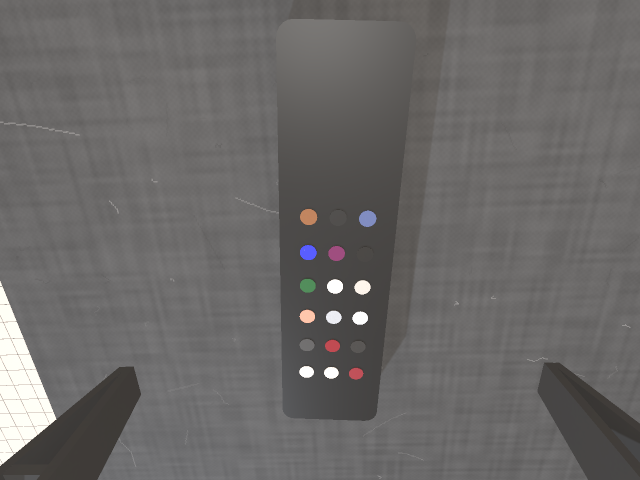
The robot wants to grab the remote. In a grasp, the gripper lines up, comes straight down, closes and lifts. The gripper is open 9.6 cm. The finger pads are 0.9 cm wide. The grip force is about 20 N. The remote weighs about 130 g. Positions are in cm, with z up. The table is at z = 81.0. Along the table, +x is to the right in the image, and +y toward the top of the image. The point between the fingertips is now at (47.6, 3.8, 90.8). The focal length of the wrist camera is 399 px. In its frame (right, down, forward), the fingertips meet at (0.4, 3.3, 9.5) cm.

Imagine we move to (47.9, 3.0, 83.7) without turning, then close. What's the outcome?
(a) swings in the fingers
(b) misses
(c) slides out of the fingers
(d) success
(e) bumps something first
b

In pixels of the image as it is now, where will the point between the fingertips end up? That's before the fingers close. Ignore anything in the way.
(339, 269)

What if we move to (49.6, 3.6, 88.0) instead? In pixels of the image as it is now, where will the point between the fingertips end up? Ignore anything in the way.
(398, 319)

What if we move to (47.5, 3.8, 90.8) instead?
(330, 378)

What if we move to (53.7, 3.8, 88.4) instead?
(544, 323)

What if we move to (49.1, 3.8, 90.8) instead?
(397, 380)

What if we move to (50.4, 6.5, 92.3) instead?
(496, 319)

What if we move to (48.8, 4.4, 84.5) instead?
(365, 247)
